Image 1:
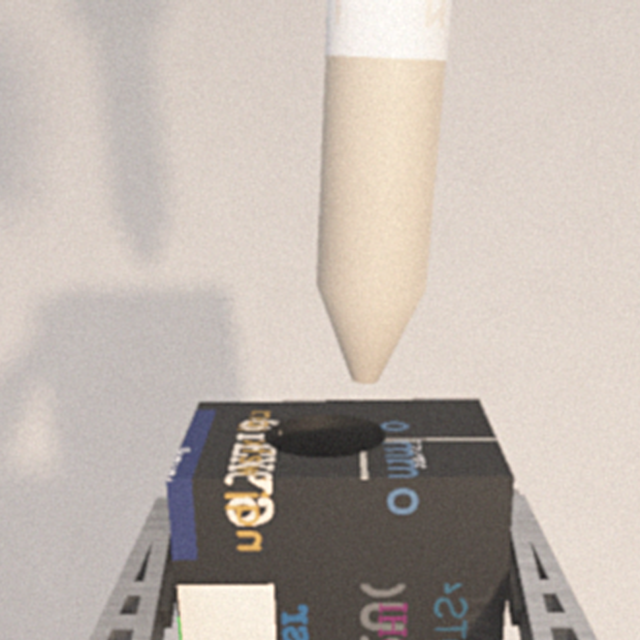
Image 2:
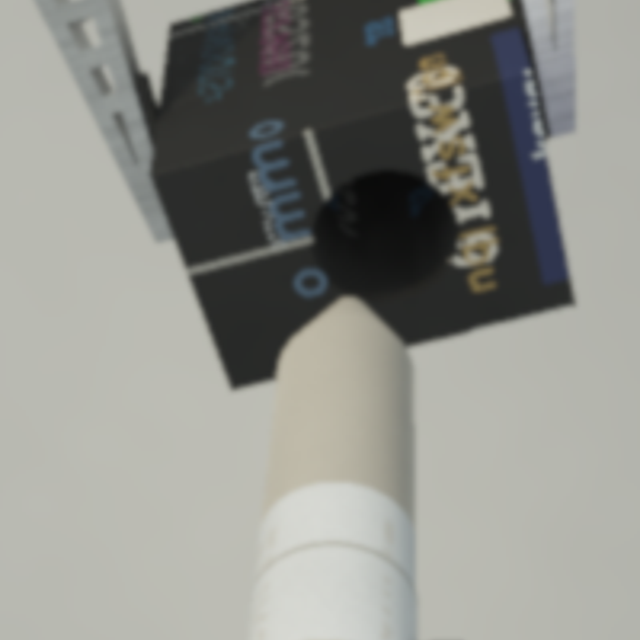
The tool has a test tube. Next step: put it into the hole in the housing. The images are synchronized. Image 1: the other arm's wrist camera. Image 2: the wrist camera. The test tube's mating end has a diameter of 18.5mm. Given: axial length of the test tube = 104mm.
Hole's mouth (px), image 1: [325, 434]
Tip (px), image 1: [364, 379]
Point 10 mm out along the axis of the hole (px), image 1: [324, 379]
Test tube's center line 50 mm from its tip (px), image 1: [384, 69]
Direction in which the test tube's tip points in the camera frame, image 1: [-0.04, 0.92, 0.40]
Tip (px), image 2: [349, 311]
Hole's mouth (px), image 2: [385, 238]
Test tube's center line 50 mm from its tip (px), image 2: [337, 535]
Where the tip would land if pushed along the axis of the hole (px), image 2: [347, 281]
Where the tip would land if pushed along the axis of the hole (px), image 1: [364, 424]
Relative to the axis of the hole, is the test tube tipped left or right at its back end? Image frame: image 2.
Left
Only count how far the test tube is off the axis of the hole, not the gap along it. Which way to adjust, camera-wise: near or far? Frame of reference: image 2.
Near.
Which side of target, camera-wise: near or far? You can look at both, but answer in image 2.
Far.
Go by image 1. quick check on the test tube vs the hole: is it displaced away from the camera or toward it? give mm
away from the camera, 5.4 mm
